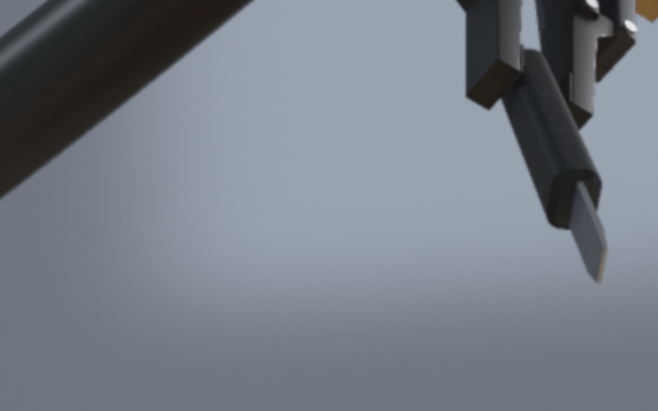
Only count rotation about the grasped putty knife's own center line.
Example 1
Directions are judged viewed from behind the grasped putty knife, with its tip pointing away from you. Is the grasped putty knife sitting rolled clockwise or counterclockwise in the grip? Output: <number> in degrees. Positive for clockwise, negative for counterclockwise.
27
